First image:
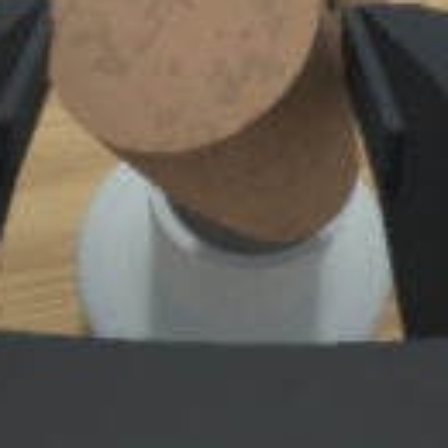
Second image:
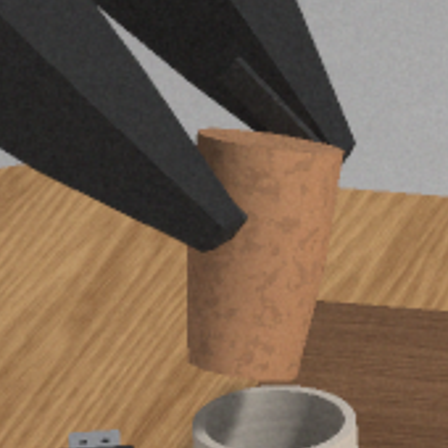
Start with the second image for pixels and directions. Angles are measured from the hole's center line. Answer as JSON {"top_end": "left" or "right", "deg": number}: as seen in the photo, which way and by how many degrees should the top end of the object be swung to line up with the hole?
{"top_end": "left", "deg": 11}
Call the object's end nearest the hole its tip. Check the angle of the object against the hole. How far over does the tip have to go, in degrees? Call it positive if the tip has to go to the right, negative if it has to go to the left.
+11°
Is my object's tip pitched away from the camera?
No.
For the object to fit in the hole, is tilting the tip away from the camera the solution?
Yes
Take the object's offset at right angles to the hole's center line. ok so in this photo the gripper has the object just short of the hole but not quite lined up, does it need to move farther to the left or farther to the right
farther to the right
